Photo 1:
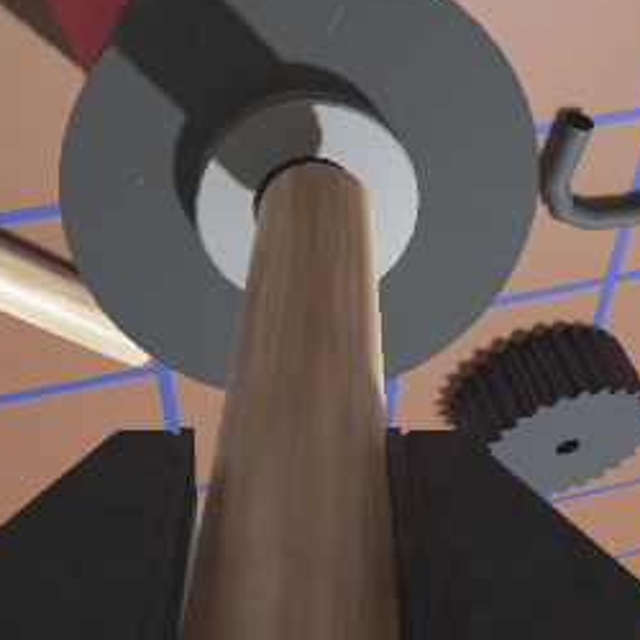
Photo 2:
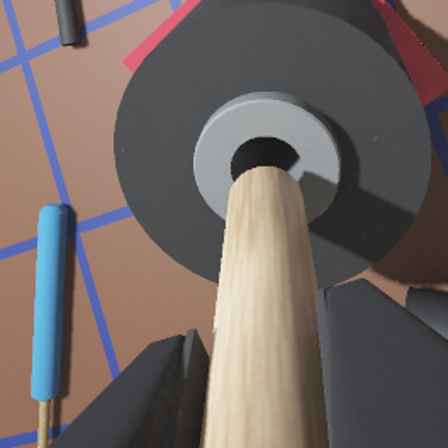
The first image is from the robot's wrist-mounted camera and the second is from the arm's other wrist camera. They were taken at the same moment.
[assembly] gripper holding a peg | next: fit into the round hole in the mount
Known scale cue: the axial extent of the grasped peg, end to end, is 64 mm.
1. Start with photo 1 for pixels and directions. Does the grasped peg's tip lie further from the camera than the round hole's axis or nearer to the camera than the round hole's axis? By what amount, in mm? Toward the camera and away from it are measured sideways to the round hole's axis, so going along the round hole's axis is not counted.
Nearer, 2.2 mm
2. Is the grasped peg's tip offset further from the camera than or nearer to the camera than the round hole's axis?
Nearer
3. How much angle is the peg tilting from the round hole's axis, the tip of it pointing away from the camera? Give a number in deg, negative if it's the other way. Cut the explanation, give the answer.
-1
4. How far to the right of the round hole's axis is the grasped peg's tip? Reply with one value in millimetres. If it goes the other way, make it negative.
0.8
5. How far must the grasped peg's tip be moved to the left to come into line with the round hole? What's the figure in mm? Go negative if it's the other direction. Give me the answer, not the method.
0.8
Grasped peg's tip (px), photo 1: (316, 214)
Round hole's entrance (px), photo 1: (307, 208)
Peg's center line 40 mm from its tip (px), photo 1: (297, 528)
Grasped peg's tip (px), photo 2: (265, 201)
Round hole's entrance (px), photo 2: (266, 169)
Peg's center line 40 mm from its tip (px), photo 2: (269, 388)
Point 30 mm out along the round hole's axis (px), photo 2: (244, 285)
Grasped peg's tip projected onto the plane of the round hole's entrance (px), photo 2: (269, 182)
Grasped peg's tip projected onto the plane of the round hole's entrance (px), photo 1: (311, 189)
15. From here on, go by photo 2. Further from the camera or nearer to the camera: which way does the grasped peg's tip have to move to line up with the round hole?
Nearer
